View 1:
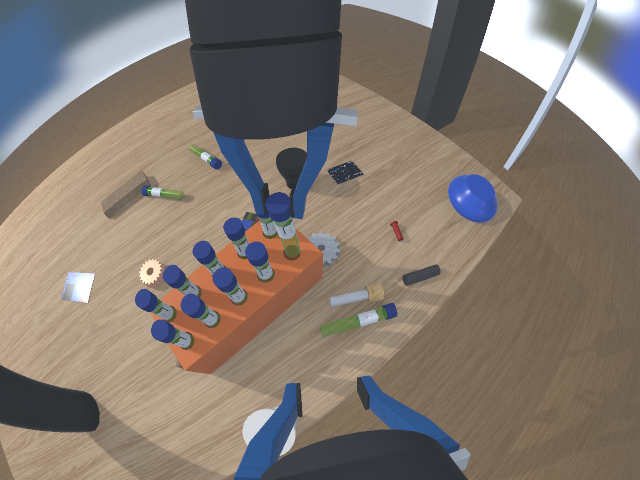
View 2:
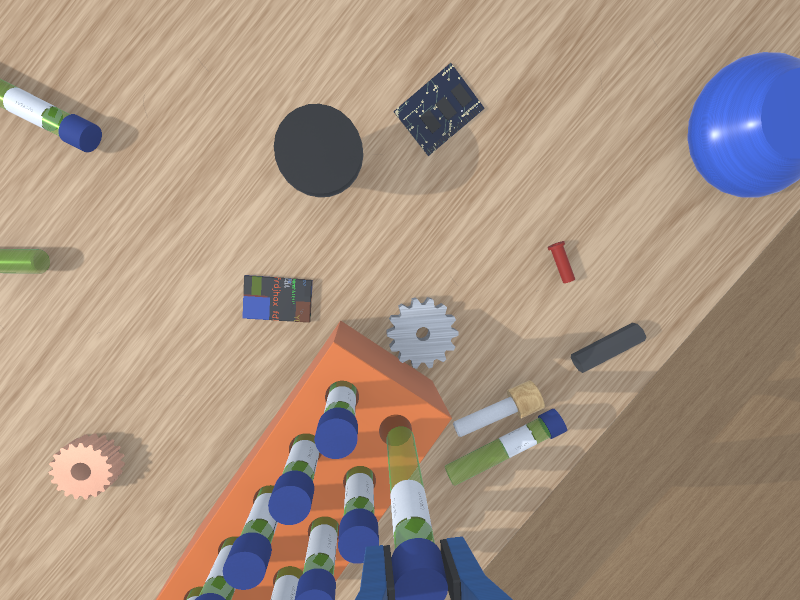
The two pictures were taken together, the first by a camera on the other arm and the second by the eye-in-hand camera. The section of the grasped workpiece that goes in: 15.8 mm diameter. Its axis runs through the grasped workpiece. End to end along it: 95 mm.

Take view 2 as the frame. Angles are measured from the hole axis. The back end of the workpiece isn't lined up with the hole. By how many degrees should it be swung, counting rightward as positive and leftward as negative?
+2°
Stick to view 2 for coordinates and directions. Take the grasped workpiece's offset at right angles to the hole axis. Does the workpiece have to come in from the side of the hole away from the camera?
Yes
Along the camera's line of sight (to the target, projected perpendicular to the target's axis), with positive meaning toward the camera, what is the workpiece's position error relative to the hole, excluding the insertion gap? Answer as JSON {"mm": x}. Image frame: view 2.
{"mm": -2}
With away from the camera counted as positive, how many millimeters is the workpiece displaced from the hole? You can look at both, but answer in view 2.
2 mm
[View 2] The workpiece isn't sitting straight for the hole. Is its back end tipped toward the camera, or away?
Away
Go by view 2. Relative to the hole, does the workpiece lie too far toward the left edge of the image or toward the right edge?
It lies too far toward the right edge.
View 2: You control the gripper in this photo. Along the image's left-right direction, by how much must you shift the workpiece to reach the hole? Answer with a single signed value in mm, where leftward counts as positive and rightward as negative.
+2 mm
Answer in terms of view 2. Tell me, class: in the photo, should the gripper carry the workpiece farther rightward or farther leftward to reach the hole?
It should carry it farther leftward.
